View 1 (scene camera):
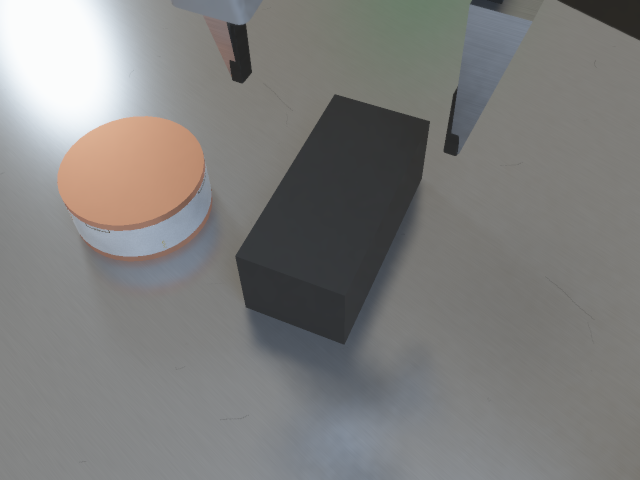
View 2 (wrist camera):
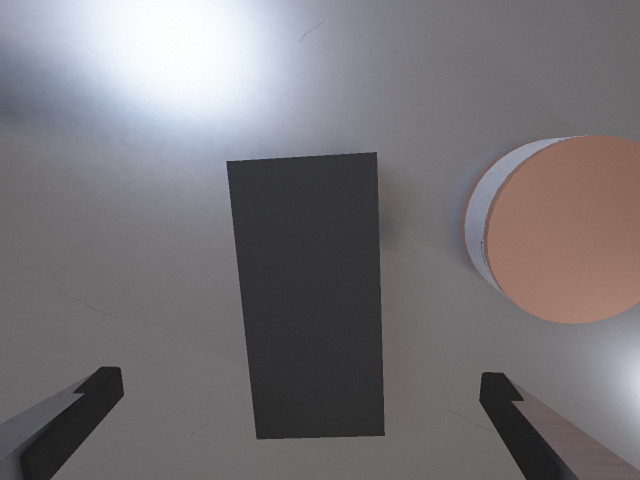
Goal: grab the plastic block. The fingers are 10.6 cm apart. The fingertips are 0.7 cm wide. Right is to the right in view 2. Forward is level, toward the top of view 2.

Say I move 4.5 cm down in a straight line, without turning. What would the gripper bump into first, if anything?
Nothing
